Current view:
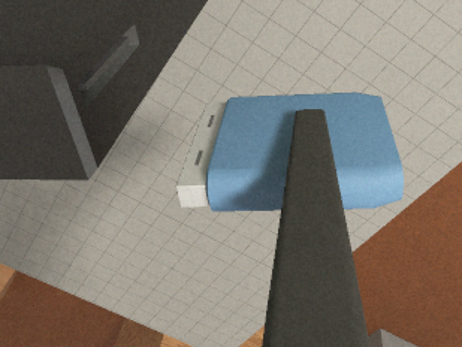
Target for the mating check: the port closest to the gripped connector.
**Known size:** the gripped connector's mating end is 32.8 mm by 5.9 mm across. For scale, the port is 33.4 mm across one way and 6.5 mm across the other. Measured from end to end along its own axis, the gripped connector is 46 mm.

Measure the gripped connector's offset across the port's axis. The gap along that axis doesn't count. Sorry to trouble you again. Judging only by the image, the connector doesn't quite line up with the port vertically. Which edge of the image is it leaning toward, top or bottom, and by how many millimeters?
Bottom, 21.8 mm
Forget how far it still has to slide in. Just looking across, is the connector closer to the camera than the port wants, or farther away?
closer
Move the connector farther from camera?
Yes
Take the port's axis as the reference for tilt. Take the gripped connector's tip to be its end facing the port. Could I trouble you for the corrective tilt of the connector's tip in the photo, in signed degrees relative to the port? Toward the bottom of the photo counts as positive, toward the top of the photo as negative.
-2°
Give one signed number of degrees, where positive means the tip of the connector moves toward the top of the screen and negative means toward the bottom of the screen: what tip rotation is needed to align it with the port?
2
